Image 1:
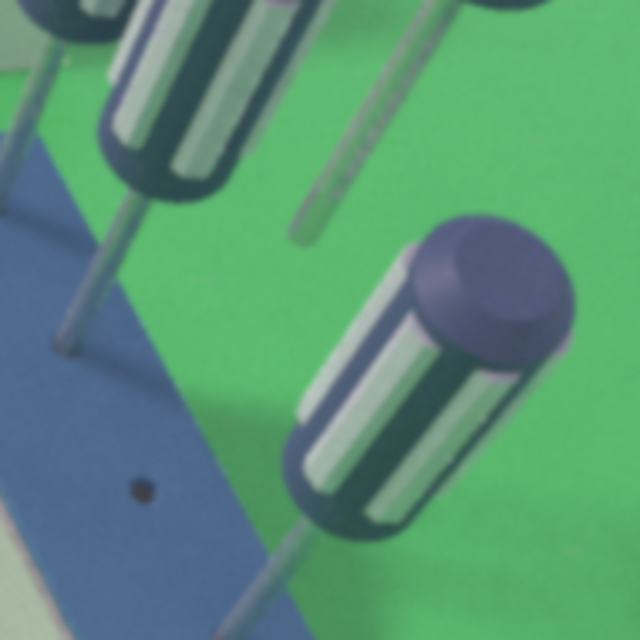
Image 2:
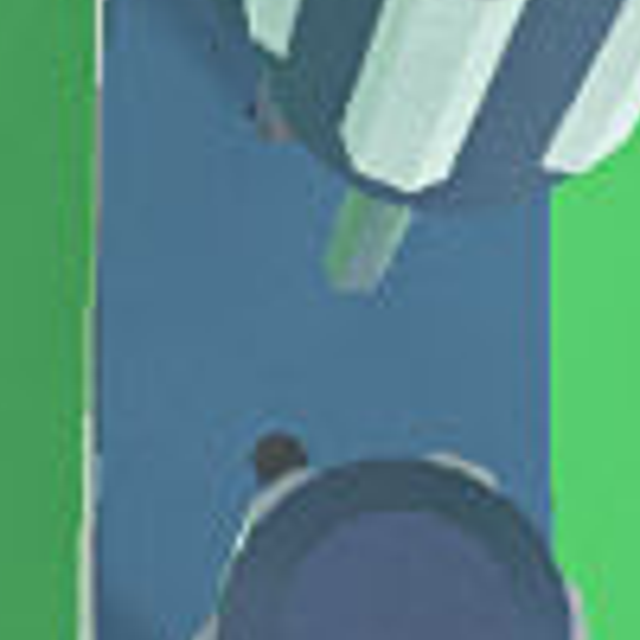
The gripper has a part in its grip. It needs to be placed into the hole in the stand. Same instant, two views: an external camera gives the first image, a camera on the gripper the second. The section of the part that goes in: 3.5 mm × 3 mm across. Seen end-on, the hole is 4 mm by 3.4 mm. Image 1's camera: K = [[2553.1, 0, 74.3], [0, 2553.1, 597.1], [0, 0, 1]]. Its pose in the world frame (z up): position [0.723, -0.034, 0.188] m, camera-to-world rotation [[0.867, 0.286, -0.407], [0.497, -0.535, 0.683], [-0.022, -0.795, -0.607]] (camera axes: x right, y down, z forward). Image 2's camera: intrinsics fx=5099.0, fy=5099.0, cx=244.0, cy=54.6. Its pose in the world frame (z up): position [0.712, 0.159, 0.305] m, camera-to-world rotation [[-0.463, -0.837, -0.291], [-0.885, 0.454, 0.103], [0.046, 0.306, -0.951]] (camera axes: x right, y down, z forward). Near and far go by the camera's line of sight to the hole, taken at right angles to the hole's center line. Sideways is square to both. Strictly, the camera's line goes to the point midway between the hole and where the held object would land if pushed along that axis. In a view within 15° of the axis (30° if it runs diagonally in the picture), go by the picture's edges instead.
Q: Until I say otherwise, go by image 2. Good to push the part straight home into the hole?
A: Yes. It's lined up and straight, so push it straight in.
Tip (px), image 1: (301, 236)
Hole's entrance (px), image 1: (144, 490)
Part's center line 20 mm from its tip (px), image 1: (365, 131)
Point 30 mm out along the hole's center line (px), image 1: (213, 378)
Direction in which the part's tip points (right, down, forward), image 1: [-0.25, 0.40, 0.88]
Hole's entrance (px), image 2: (278, 456)
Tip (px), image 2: (354, 264)
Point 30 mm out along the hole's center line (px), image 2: (311, 374)
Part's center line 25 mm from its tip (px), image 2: (395, 160)
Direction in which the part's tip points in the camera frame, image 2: [-0.06, 0.24, 0.97]
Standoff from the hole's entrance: 62 mm
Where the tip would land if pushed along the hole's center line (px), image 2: (278, 454)
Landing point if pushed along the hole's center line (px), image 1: (145, 491)
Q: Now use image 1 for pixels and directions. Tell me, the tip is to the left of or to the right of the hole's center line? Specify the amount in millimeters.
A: 0 mm
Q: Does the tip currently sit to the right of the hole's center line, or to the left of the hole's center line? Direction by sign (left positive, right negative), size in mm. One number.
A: 0
